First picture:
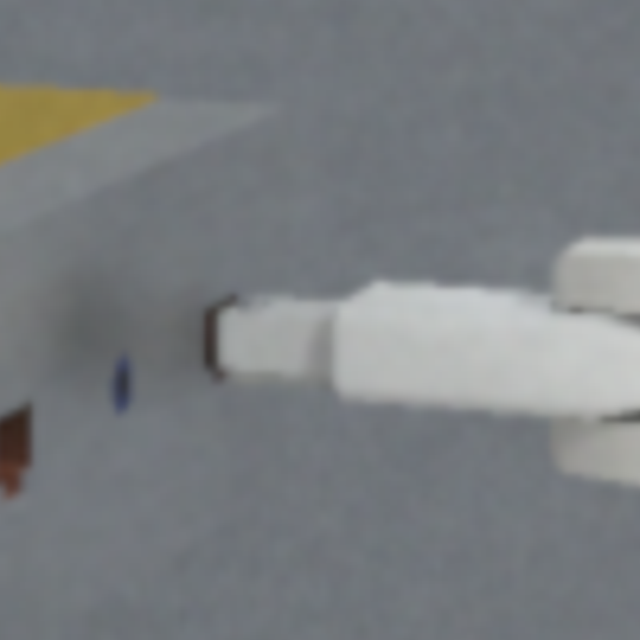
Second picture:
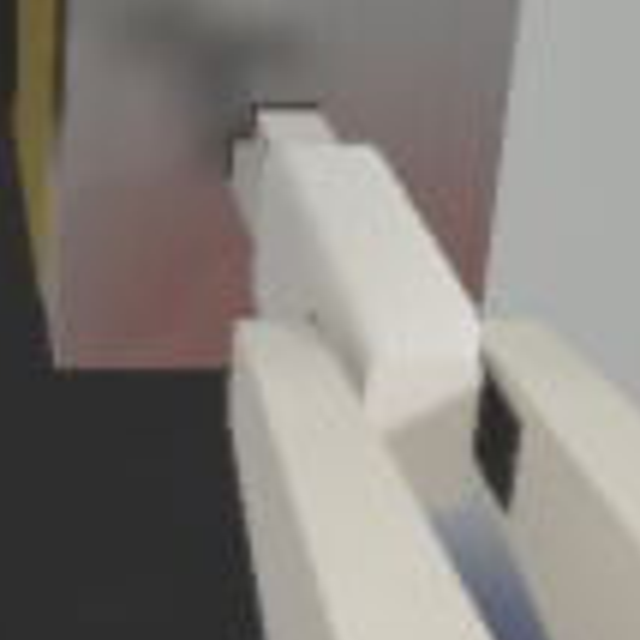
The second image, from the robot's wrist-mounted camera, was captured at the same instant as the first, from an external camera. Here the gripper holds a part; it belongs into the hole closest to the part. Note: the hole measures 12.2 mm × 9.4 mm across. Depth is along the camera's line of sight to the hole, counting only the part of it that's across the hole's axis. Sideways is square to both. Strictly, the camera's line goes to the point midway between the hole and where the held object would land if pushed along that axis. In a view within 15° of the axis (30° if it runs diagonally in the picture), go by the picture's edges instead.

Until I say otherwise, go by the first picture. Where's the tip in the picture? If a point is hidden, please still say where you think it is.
(232, 331)
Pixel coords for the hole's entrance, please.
(222, 331)
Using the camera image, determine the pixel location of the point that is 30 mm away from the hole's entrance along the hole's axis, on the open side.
(468, 349)
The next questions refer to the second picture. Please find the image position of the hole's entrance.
(281, 156)
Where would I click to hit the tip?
(283, 163)
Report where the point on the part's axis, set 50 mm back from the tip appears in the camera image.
(411, 424)
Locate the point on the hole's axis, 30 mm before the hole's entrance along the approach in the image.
(347, 291)
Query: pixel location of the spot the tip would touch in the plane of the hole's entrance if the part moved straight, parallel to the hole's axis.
(281, 158)
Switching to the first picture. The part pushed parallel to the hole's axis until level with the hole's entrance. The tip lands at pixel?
(222, 331)
